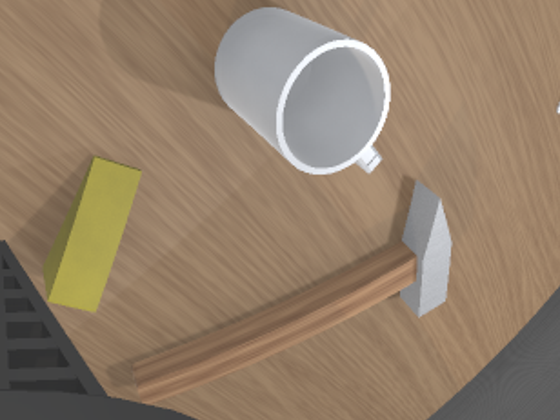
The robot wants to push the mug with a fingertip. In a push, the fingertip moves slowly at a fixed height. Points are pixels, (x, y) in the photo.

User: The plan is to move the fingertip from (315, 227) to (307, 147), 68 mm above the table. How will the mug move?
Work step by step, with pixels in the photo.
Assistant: In the photo, it goes mostly up.
The center of mass is at (299, 87). Projected to the push's height, it's at (330, 108).
The push's line passes left of the center of mass.
Pushing up, left of the center of mass, turns it clockwise.
Answer: It slides, and turns clockwise by about 10° (seen from above).
